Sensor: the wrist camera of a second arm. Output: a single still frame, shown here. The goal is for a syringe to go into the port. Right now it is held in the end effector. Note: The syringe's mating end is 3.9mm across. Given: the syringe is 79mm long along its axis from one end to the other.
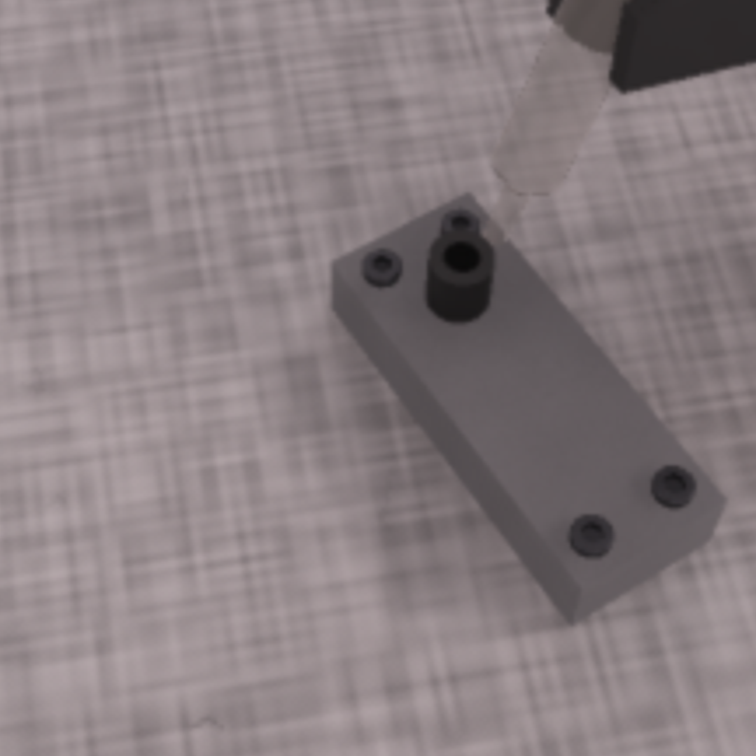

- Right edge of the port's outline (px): x=481, y=259
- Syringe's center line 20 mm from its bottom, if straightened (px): x=506, y=143
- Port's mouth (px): x=461, y=257
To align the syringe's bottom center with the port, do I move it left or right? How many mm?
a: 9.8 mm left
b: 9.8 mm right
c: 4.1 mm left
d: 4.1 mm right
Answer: c
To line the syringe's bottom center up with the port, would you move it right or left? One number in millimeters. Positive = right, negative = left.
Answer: -4.1
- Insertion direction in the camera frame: [-0.02, 0.52, 0.85]
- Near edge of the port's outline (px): x=459, y=272
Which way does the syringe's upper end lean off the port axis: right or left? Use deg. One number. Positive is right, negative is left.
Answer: 14.0
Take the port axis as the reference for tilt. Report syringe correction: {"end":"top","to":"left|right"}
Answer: {"end":"top","to":"left"}
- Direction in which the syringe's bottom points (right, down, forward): [-0.29, 0.63, 0.72]
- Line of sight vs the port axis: 35.7°
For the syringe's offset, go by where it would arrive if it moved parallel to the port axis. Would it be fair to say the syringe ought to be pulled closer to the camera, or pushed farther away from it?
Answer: pushed
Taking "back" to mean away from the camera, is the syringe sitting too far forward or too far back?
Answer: too far forward
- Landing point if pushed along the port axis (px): x=488, y=283
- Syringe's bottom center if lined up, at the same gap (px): x=466, y=210
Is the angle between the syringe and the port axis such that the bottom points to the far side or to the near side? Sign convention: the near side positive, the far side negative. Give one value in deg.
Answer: 11.5
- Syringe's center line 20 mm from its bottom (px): x=546, y=129
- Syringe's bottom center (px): x=494, y=237
